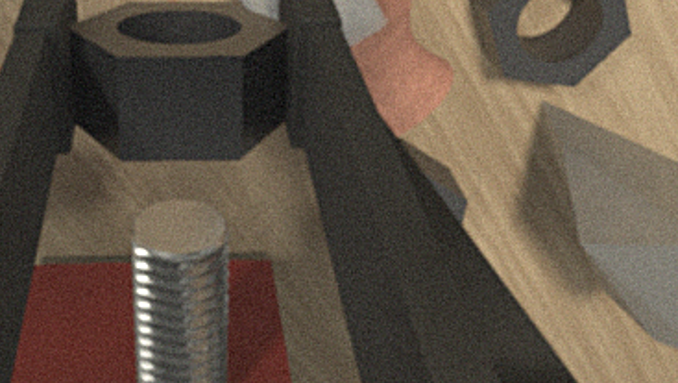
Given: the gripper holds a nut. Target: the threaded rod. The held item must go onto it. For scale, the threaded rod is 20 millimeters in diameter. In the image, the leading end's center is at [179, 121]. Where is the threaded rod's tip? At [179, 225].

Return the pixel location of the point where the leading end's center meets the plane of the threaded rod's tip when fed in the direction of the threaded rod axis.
[181, 266]

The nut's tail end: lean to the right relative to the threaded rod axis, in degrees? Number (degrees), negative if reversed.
1

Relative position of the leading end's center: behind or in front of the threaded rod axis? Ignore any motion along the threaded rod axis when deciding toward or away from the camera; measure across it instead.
in front

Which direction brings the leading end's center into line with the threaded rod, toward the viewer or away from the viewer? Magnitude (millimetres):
12.8 mm away

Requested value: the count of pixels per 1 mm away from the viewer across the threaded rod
3.0

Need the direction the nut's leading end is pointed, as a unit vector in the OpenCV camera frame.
[0.00, 0.95, 0.30]

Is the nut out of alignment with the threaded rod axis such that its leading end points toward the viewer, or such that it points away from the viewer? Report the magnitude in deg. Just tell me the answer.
6° toward

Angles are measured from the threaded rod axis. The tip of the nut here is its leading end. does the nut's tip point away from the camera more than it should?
no

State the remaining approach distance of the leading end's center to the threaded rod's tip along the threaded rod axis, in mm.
30.3 mm
